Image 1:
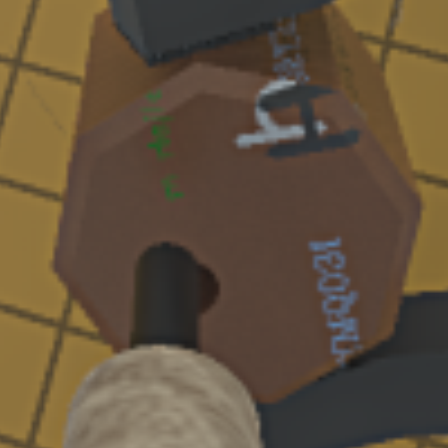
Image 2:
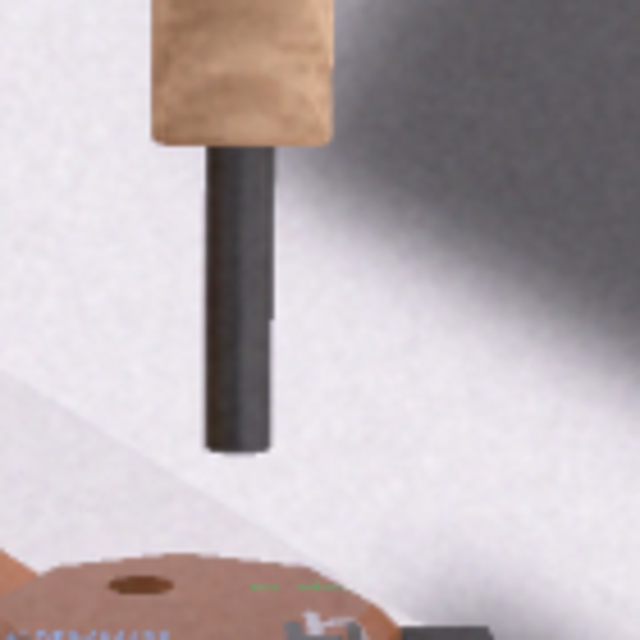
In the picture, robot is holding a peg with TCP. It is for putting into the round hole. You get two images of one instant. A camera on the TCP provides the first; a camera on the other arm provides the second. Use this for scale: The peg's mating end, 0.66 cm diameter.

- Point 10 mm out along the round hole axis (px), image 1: (188, 334)
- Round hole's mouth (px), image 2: (140, 585)
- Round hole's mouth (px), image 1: (188, 288)
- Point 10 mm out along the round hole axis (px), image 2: (140, 487)
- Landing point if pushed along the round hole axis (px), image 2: (235, 584)
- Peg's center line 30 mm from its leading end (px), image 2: (240, 129)
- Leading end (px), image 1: (167, 272)
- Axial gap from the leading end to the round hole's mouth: 14.0 mm
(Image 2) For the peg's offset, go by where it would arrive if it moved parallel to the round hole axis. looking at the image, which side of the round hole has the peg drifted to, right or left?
right
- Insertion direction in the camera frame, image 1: [0.09, -0.23, 0.97]
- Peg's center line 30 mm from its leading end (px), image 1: (162, 439)
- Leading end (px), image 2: (237, 447)
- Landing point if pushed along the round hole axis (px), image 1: (168, 211)
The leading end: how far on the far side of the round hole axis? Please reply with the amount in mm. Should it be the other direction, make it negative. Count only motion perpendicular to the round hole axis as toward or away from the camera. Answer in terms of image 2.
0.3
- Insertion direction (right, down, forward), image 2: [0.00, 0.96, 0.28]
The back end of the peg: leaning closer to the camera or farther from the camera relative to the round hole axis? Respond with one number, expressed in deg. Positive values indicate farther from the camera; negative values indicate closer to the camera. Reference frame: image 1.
0
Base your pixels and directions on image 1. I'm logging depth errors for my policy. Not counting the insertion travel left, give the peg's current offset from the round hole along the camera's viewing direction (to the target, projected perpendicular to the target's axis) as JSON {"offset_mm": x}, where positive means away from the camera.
{"offset_mm": -9.2}
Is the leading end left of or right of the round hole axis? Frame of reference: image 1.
Left
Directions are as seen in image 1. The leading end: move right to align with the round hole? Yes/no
Yes
